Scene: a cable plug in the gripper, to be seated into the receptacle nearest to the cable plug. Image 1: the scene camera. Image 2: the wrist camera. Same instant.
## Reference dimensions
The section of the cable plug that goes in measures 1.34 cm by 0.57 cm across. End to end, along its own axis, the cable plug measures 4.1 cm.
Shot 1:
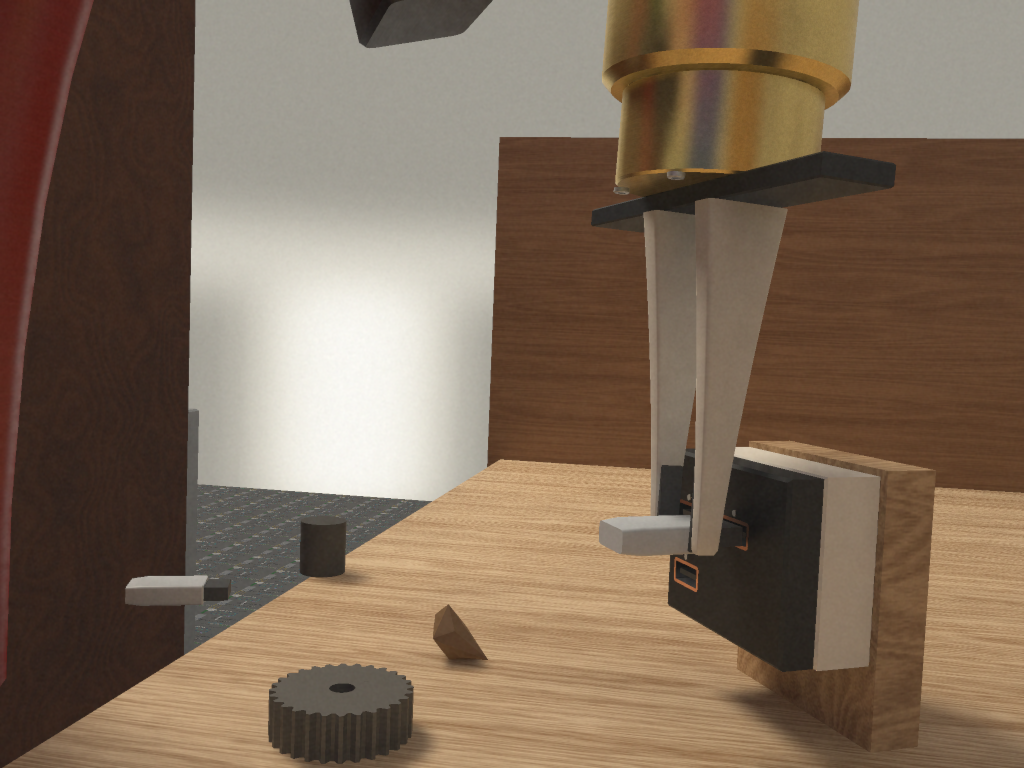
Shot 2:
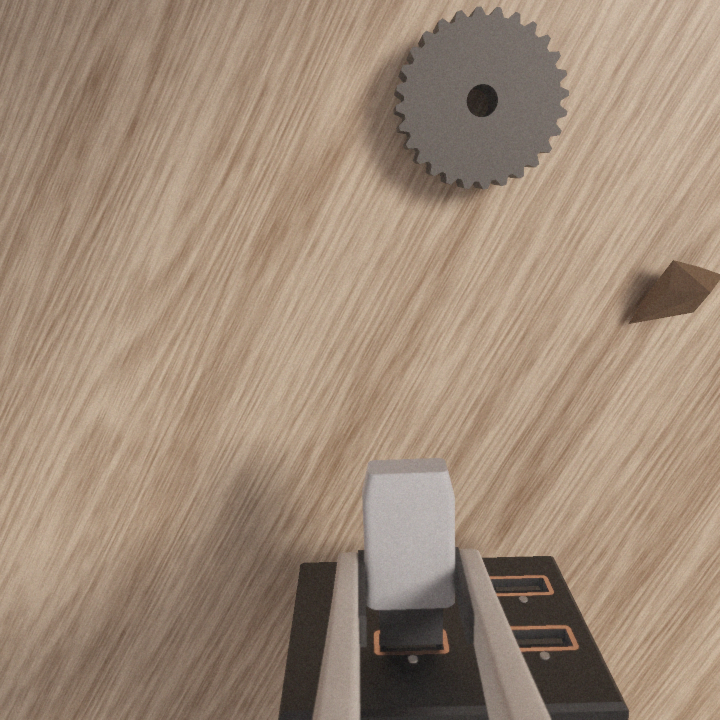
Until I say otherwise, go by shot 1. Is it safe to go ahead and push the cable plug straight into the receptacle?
Yes. It's lined up and straight, so push it straight in.
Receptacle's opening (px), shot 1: (733, 532)
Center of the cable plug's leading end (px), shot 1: (730, 532)
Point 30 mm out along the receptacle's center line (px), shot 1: (645, 535)
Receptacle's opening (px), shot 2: (410, 641)
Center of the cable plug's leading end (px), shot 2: (410, 637)
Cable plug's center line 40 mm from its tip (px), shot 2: (407, 468)
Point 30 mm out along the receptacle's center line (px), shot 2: (409, 517)
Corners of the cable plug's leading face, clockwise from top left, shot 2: (379, 630), (440, 628), (443, 644), (380, 647)
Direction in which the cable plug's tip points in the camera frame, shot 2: [0.04, 0.96, 0.26]
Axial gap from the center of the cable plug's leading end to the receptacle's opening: 1 mm
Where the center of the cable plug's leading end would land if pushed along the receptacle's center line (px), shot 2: (410, 642)
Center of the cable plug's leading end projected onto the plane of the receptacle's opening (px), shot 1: (733, 531)
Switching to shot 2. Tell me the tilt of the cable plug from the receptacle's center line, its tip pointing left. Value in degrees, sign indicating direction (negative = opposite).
0
